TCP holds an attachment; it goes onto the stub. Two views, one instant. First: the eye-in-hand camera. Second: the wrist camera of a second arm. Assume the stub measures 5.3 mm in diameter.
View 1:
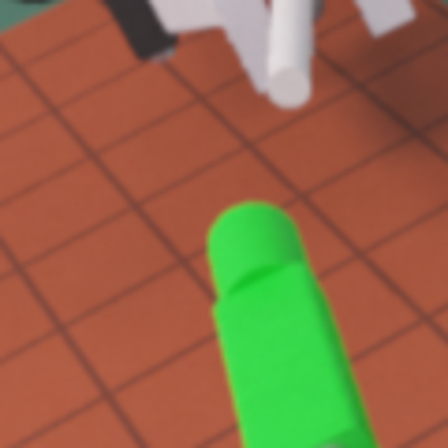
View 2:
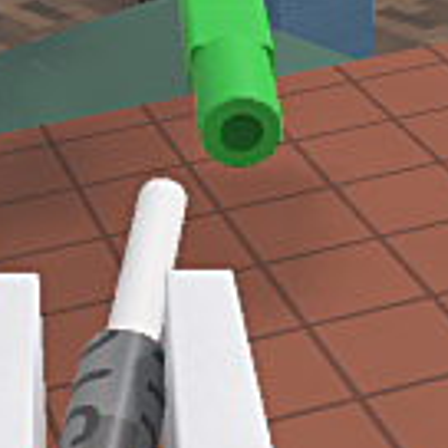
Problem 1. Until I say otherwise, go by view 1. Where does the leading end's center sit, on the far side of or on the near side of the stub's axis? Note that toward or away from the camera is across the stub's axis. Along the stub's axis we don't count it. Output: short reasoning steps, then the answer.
View 1: leading end at (254, 244), stub at (288, 87)
View 2: leading end at (241, 133), stub at (162, 198)
Let g be the gap along the axis, d the offset away from view 1's camera, and s the offset to the right in view 1
s ≈ -3.1 mm
In view 1 it looks 18.2 mm out along the axis: 0.4 g + 0.92 d + 0.02 s = 18.2
In view 2 it looks 10.3 mm out along the axis: 0.57 g - 0.64 d - 0.52 s = 10.3
Solving: g = 25.2 mm, d = 8.9 mm
Answer: far side
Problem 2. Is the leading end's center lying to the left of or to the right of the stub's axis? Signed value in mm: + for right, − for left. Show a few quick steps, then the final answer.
Leading end at (254, 244), stub at (288, 87)
Gap along the axis ≈ 25.2 mm
Pushed straight on, it lands at (260, 150)
Its miss has a component of 24.4 px left
Scale that way ≈ 7.92 px/mm
Offset = 24.4 / 7.92 = 3.1 mm
Answer: -3.1
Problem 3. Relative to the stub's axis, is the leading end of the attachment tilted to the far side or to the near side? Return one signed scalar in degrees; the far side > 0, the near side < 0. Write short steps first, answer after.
Leading end at (254, 244)
30 mm back along its center line: (289, 368)
If it were straight, that would be at (244, 383)
The difference has a component of 16.4 px to the near side
At about 8.11 px/mm, that's 16.4 / 8.11 = 2.0 mm
Its tail end leans asin(2.0 / 30) = 4° that way, so its leading end points to the far side
Answer: 4
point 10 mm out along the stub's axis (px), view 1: (287, 121)
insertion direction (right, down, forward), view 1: [-0.07, -0.63, 0.78]
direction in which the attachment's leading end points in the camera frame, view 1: [-0.23, -0.57, 0.79]
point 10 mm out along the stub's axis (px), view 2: (173, 151)
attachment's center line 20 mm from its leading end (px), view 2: (229, 58)
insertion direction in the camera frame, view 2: [-0.11, 0.61, -0.79]
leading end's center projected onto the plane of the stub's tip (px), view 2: (223, 248)
